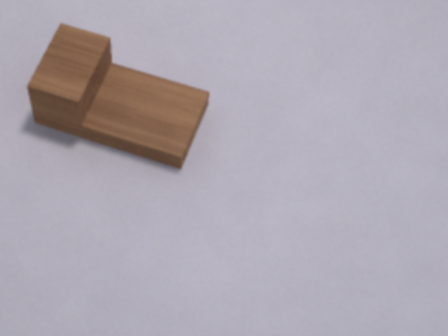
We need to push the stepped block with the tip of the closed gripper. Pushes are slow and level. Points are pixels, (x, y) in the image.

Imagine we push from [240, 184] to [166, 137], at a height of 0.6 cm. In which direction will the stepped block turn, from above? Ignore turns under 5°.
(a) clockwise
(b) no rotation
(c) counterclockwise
b
